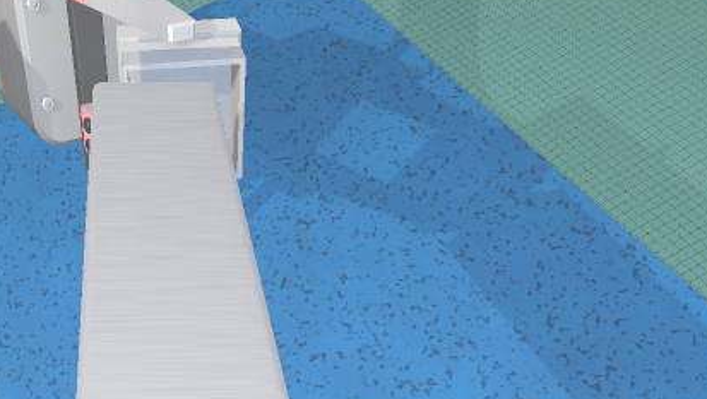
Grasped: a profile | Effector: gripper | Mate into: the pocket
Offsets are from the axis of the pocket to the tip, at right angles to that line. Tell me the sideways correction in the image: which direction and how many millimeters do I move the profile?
Right, 9 mm
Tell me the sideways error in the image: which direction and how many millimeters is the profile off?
Left, 9 mm
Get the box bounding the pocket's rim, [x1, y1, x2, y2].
[127, 63, 240, 180]
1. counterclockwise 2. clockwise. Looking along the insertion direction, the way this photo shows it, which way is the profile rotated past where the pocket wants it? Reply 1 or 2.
2
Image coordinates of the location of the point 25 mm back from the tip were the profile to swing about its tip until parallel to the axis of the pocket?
(157, 182)
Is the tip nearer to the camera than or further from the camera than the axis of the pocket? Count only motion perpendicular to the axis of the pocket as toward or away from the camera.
nearer
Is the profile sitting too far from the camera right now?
No
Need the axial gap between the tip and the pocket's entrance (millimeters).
21 mm
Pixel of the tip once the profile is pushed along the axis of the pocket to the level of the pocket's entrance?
(151, 113)
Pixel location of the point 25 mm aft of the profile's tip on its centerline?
(157, 191)
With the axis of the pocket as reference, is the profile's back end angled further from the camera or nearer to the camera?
further
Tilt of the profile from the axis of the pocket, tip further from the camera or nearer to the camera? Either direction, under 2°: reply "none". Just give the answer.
nearer
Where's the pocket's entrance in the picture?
(184, 125)
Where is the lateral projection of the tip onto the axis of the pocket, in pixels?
(190, 154)
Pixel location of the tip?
(153, 141)
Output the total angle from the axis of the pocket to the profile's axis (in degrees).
5°
